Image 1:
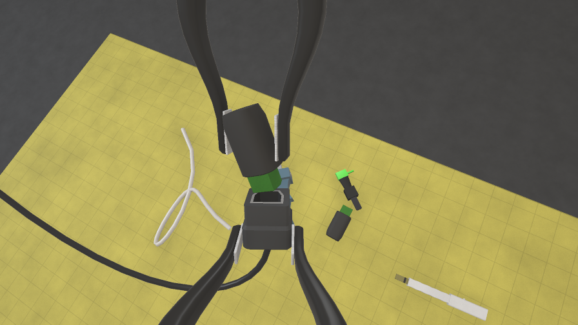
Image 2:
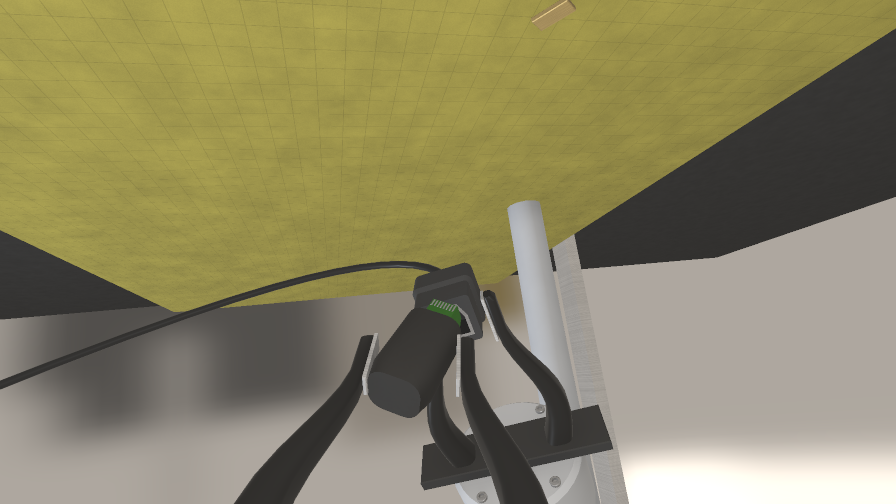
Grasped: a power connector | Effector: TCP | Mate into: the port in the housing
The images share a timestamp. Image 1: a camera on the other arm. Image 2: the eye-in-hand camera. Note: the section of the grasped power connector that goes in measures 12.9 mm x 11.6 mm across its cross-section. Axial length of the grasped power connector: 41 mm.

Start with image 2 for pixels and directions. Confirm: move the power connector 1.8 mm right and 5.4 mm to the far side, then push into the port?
Not yet. Tilt the power connector's tail end 19° right and 4° to the near side, pivoting on its tip. Roll it 26° counterclockwise, as seen from its tail end. Then make that move, and slide it straight in.
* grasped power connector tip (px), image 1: (269, 186)
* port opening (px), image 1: (267, 196)
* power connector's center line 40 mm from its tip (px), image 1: (240, 111)
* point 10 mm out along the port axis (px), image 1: (267, 177)
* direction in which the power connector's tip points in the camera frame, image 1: [0.32, 0.91, 0.27]
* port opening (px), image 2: (448, 323)
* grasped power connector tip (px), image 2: (444, 314)
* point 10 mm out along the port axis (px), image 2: (447, 340)
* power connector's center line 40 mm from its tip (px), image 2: (394, 392)
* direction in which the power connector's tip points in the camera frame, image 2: [0.35, -0.45, 0.82]
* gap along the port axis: 2.6 mm
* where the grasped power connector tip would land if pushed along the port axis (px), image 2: (444, 311)
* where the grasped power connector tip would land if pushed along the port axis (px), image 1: (269, 191)
